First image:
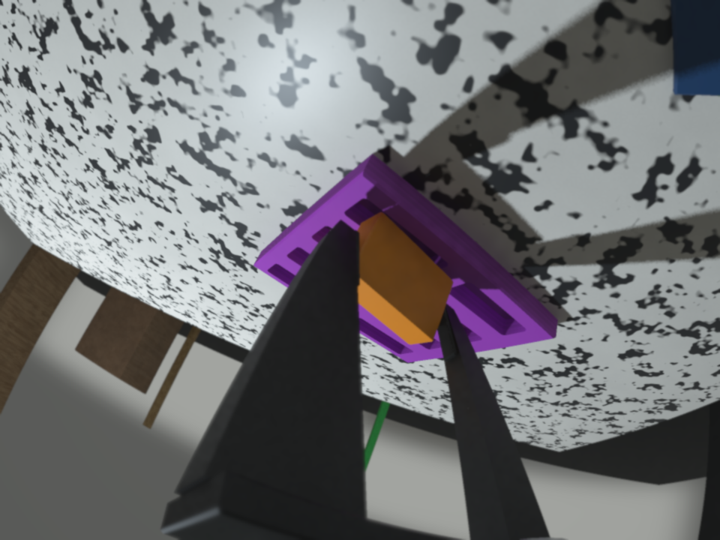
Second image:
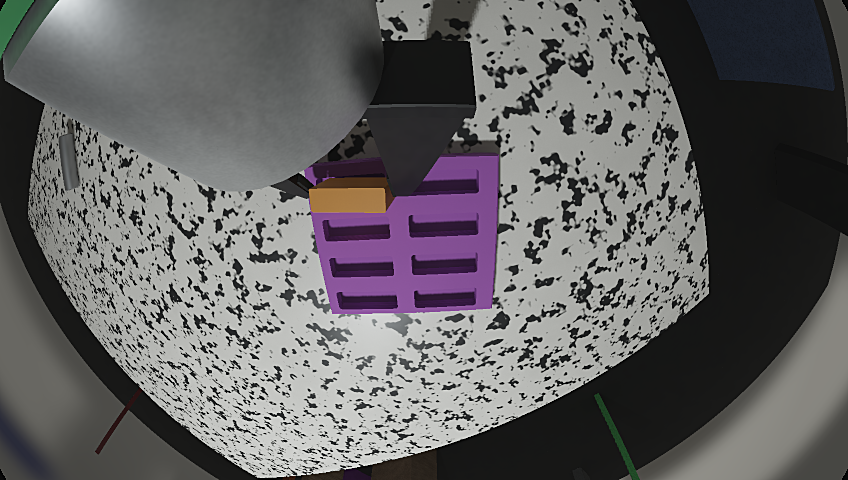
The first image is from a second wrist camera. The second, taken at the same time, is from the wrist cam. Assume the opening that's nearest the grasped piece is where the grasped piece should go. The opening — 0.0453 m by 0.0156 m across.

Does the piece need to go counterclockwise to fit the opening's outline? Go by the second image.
Yes
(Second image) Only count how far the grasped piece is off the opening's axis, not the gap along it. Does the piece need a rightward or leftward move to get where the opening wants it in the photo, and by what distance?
Leftward, 7.2 mm
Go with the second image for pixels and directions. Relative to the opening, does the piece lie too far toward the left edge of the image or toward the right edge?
It lies too far toward the right edge.
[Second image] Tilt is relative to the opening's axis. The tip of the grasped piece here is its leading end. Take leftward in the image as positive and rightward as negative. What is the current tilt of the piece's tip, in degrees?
-5°
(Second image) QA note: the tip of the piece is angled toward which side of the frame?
Right
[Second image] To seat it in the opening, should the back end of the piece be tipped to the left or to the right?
right
